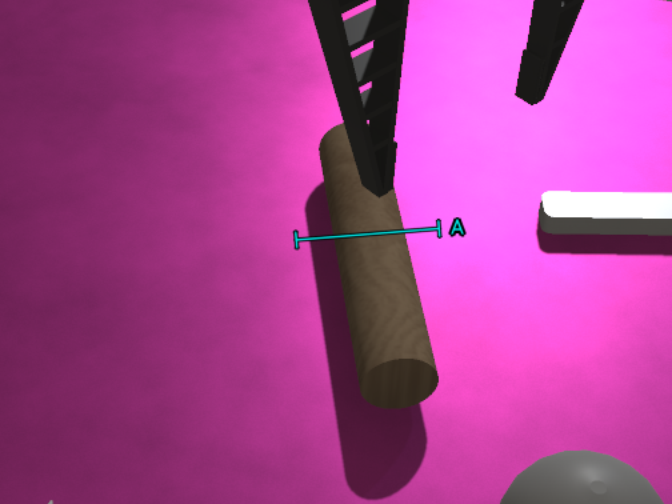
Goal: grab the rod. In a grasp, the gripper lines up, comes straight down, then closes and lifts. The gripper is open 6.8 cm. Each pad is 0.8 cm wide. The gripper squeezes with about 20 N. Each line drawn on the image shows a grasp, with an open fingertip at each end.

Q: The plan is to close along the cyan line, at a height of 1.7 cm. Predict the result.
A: It's held firmly, and lifts cleanly.
